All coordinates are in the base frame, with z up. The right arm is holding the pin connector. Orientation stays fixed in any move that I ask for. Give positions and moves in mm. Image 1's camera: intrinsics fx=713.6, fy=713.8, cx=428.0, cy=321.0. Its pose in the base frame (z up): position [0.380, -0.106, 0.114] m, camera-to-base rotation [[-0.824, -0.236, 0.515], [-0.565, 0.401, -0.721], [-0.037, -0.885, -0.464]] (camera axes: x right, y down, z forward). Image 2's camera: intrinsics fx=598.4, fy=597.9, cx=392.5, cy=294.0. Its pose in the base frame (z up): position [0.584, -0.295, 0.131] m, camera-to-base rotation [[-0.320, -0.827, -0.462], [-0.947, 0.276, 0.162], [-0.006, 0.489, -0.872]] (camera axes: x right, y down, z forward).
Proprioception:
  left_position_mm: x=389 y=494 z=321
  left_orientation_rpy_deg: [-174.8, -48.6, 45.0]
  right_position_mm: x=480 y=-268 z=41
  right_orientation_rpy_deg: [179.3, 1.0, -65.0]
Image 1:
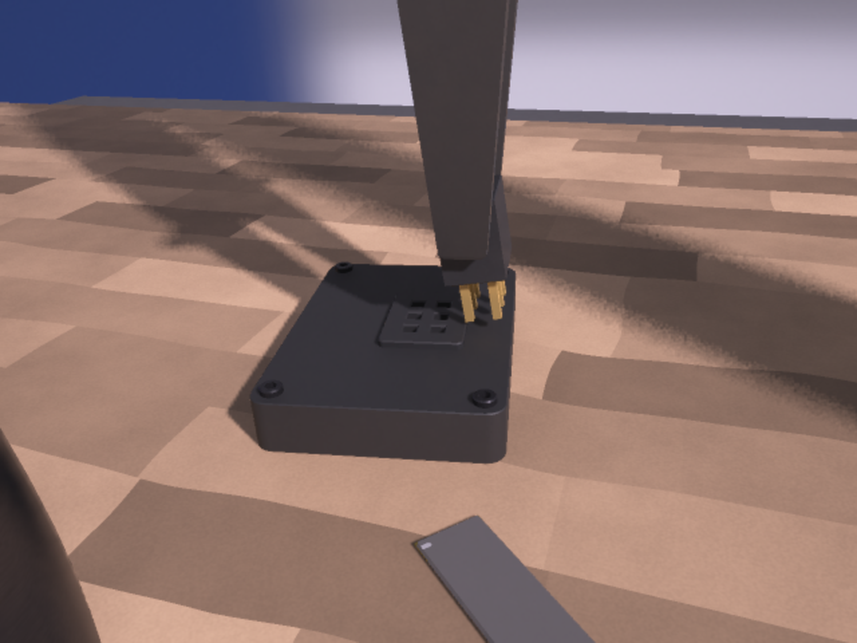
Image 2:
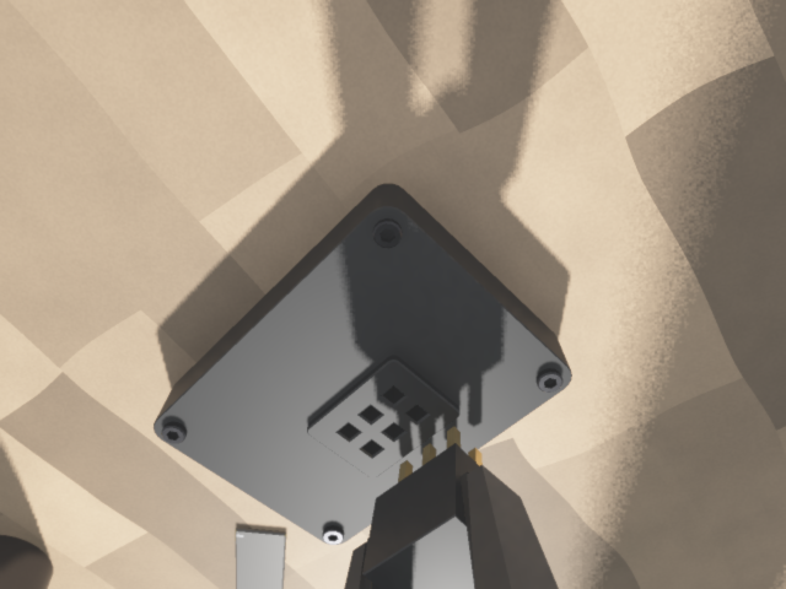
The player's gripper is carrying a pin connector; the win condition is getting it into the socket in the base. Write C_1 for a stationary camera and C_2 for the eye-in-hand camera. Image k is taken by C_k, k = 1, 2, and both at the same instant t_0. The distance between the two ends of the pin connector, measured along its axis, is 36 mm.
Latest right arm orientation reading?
[179.3, 1.0, -65.0]
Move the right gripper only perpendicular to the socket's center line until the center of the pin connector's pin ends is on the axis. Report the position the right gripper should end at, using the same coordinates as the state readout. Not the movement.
x=494 y=-257 z=41
